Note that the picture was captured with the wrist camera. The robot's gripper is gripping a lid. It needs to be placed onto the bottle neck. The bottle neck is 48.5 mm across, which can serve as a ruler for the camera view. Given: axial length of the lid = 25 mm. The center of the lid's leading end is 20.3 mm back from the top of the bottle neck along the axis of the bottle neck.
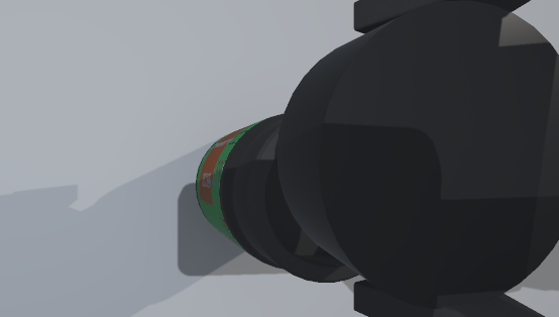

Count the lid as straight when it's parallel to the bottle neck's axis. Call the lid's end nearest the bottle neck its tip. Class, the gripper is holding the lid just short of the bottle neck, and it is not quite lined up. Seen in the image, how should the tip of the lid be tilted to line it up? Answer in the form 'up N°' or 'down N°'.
down 5°

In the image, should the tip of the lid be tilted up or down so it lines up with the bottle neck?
down

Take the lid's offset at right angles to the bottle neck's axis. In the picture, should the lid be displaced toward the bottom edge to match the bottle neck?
Yes

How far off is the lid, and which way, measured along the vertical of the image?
10.9 mm toward the top

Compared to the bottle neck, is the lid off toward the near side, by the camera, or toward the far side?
Toward the far side, 3.0 mm.

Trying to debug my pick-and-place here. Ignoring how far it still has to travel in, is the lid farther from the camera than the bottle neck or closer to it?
Farther

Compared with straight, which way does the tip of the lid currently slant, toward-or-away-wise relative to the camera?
Away from the camera

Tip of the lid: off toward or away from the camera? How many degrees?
Away, 3°
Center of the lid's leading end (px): (387, 153)
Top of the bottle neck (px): (333, 195)
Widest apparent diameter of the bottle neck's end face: 169 px
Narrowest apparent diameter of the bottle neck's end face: 153 px
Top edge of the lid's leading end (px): (395, 36)
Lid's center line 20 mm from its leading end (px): (445, 158)
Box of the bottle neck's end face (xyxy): [253, 111, 405, 280]
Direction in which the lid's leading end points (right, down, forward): [-0.23, -0.08, 0.97]
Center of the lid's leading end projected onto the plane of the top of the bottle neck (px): (344, 156)
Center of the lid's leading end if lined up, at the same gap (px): (374, 200)
